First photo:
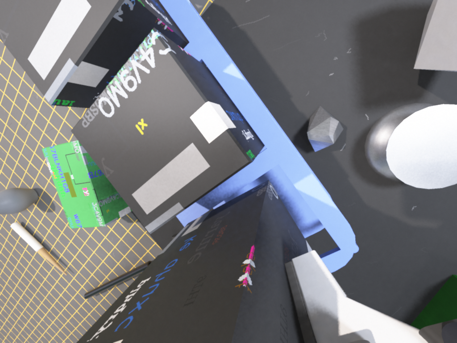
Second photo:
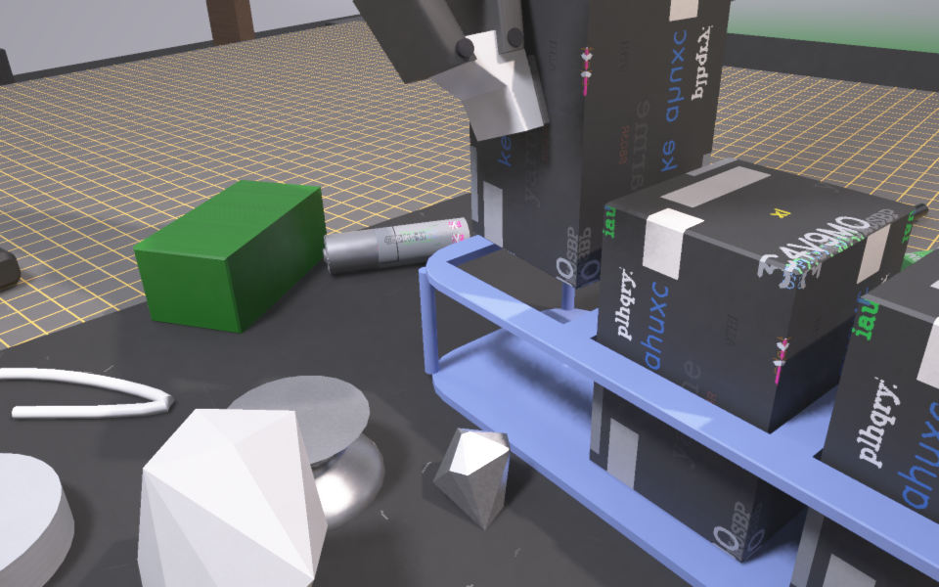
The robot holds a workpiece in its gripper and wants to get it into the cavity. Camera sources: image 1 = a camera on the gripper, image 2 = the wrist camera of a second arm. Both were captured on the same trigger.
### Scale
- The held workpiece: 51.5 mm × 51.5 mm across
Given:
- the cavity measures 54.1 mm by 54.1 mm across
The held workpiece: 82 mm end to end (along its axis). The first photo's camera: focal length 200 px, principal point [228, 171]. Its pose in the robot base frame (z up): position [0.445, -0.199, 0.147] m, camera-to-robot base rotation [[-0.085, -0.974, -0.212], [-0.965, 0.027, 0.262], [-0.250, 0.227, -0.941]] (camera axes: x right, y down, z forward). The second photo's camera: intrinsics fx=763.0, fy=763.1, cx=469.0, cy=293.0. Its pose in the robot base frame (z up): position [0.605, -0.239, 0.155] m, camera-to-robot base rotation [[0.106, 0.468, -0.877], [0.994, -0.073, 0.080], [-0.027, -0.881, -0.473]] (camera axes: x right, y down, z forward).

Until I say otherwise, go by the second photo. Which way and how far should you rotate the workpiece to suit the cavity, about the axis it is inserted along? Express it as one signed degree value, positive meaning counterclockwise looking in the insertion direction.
+5°
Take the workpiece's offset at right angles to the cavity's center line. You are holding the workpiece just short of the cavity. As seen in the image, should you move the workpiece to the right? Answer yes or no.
No
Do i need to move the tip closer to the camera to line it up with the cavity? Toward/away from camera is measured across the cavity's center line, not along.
yes
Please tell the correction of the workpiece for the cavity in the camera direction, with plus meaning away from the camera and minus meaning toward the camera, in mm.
-4.8 mm
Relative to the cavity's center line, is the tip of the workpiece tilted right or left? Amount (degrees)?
0°
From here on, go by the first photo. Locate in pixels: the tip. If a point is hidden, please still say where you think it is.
[251, 243]
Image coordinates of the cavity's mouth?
[265, 231]
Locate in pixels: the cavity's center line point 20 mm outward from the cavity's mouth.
[262, 254]
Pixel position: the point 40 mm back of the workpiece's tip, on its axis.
[234, 309]
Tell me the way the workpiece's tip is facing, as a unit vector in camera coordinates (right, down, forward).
[0.25, -0.23, 0.94]
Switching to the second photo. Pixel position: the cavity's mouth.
[563, 264]
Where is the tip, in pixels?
[583, 238]
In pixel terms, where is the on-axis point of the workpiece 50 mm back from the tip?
[590, 81]
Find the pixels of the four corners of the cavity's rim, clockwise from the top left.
[445, 261], [562, 218], [684, 266], [563, 324]
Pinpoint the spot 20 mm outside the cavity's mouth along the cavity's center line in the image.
[565, 206]
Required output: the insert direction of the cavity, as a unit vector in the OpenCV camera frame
[0.03, 0.88, 0.47]
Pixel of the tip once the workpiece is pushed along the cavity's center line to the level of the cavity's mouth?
[582, 258]
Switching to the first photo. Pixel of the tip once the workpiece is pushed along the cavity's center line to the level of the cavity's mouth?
[253, 236]
